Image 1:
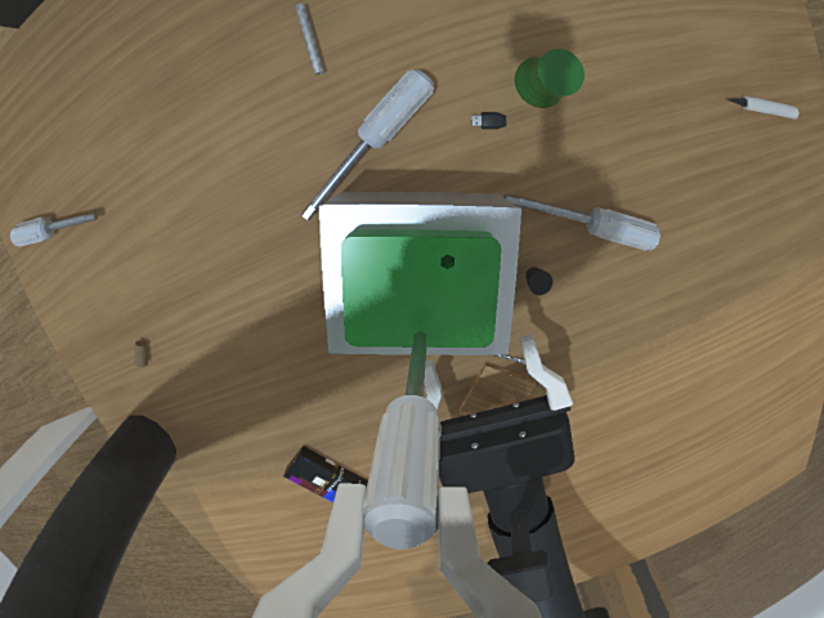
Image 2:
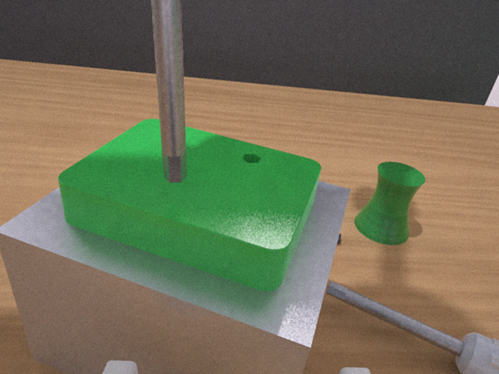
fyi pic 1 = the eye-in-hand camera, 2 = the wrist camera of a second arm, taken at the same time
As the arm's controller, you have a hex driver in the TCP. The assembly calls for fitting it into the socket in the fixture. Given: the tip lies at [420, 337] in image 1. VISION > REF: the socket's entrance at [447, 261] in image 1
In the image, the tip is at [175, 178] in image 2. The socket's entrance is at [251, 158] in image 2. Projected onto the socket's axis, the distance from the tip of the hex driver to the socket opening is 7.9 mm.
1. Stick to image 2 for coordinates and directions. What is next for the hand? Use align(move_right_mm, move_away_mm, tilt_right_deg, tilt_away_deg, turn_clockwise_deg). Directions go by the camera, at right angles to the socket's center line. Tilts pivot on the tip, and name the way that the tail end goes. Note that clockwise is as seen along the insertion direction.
align(27.0, 32.2, 3, -1, -1)
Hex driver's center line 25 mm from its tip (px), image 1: [418, 359]
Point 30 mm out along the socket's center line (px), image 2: [260, 87]
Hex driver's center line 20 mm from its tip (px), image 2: [172, 121]
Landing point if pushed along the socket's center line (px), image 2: [175, 197]
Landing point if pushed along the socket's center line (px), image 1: [420, 330]
